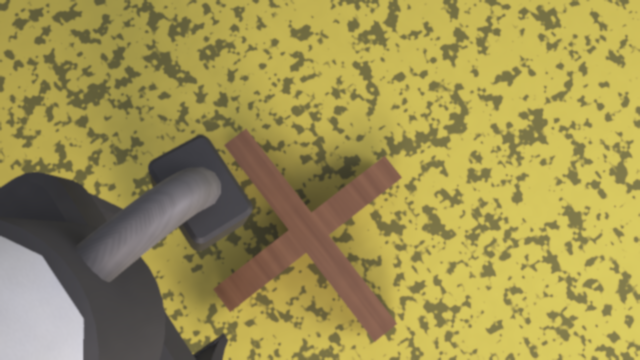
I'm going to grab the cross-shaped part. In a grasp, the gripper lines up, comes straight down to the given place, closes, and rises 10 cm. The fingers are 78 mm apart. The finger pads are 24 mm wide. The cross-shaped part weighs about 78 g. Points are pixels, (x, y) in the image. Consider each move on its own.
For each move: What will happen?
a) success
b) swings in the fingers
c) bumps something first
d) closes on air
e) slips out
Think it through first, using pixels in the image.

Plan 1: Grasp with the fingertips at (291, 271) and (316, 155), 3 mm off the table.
Way in: a finger hits the cross-shaped part at (269, 270).
Answer: c

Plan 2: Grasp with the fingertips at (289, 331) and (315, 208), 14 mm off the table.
Way in: a finger hits the cross-shaped part at (304, 204).
Answer: c

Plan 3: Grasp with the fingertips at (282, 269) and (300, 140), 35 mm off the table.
Way in: clear.
Between the pads: nothing. They close 6 mm short of it.
Answer: d

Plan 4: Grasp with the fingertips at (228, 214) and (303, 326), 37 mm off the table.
Way in: clear.
Between the pads: nothing. They close 9 mm short of it.
Answer: d
